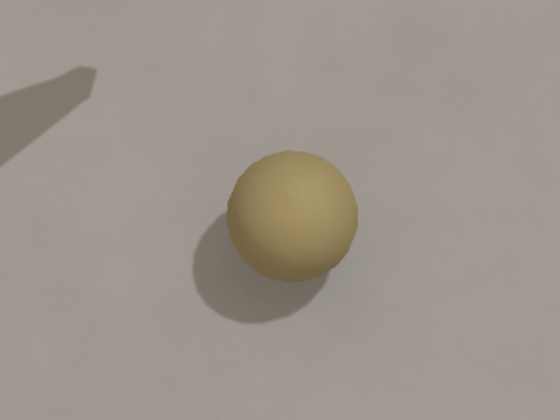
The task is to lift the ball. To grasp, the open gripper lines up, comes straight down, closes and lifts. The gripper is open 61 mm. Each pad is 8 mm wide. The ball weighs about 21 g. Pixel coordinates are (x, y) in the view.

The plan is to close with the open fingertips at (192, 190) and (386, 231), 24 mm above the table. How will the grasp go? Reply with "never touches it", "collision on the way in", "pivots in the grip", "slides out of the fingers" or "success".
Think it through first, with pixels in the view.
Way in: clear.
The fingers overlap it by 17 mm from their tips.
Width at the pads: 39 mm
Once gripped, the pads press on it about 10° from head-on.
Weight: about 21 g
Center of mass: (292, 216), 0 mm horizontally from the middle of where it's gripped
The pads can hold that.
Answer: success
